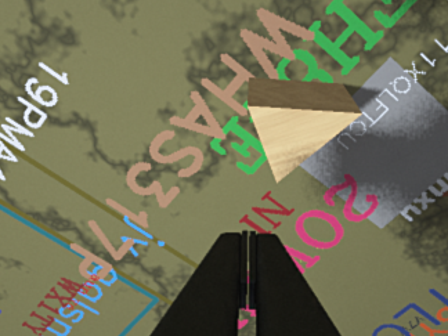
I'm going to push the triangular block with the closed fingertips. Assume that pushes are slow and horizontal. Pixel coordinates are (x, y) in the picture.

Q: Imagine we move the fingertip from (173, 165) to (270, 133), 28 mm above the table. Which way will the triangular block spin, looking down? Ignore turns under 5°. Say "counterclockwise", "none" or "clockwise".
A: none
